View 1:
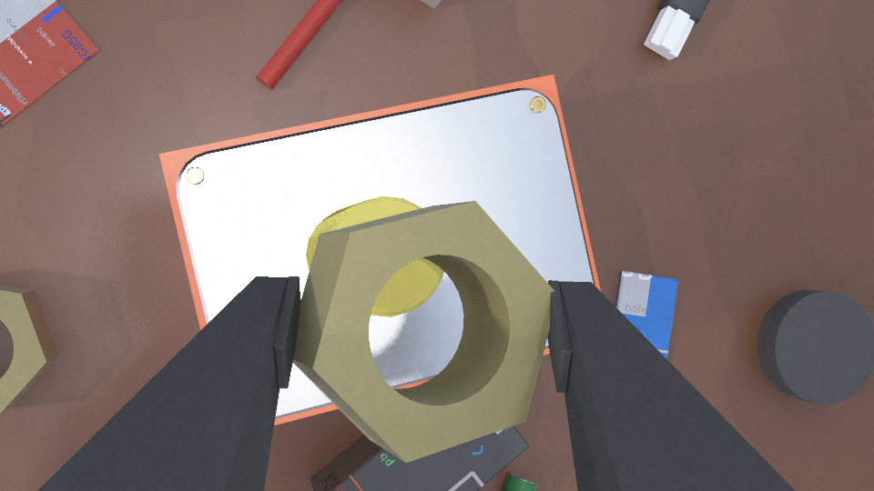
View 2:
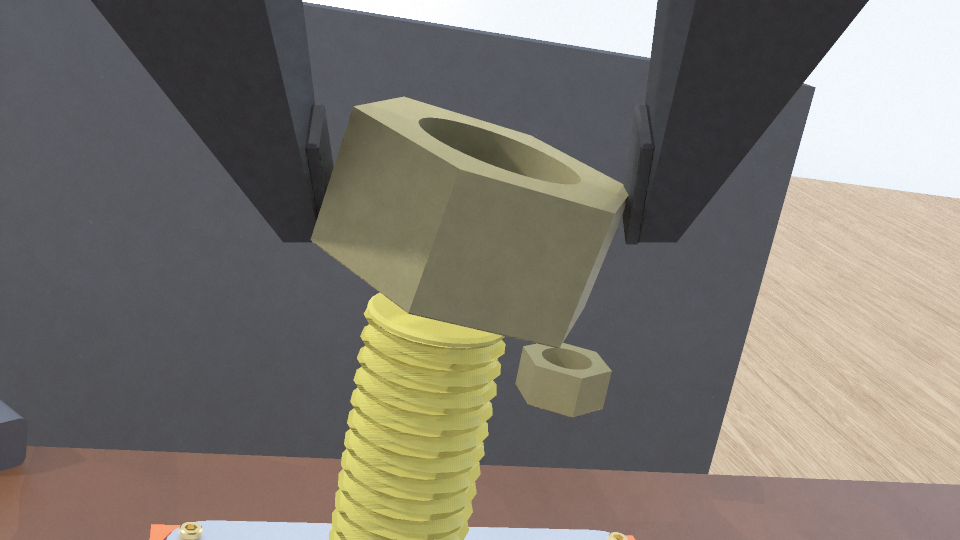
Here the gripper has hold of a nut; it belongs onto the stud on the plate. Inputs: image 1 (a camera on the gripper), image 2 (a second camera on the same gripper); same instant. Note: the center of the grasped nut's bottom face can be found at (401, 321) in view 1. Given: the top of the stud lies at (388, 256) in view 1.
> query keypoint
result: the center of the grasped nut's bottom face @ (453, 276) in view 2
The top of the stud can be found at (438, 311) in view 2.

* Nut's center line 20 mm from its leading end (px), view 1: (440, 329)
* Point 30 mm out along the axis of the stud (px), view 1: (416, 258)
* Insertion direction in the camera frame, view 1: [-0.20, 0.00, 0.98]
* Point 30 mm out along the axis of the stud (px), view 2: (471, 131)
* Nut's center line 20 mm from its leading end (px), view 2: (499, 152)
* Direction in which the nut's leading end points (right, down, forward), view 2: [-0.34, 0.90, 0.29]
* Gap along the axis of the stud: 10 mm
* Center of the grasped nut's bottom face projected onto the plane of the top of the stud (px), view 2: (442, 339)
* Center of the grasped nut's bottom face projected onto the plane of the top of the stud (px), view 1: (392, 317)

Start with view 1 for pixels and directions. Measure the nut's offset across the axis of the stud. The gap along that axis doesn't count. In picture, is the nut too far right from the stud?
Yes

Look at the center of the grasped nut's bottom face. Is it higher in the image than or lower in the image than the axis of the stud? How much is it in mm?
Lower, 12 mm

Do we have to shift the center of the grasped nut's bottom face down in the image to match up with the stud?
No
